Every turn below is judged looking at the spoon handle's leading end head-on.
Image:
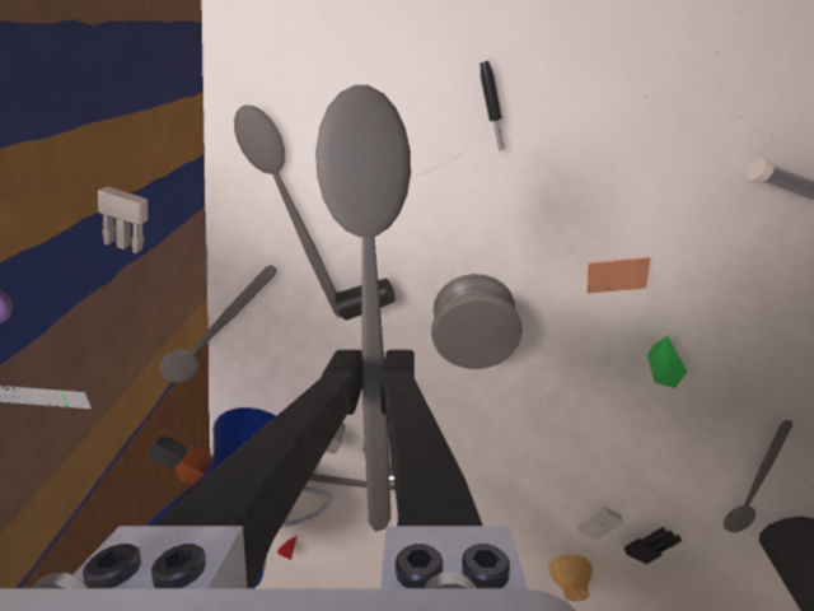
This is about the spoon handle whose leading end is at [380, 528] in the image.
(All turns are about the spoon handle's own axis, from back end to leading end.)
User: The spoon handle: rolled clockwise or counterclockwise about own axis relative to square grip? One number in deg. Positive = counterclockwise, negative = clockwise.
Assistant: -21.0
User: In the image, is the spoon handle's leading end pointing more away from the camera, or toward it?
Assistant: Away
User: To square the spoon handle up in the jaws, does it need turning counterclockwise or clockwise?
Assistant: Counterclockwise
